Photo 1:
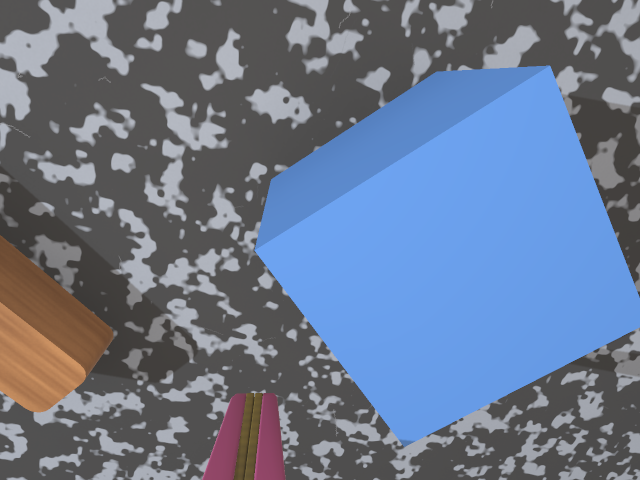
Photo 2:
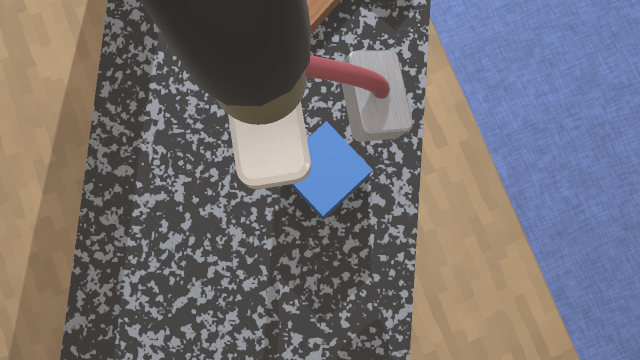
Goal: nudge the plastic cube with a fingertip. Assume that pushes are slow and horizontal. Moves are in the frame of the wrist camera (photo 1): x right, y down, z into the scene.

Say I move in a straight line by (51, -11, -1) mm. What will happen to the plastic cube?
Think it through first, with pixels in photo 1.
The push goes from (255, 398) to (458, 356).
In photo 1, it goes mostly right.
The center of mass is at (422, 236). Projected to the push's height, it's at (445, 265).
The push's line passes below the center of mass.
Pushing right, below the center of mass, turns it counterclockwise.
Answer: It slides, and turns counterclockwise by about 30° (seen from above).
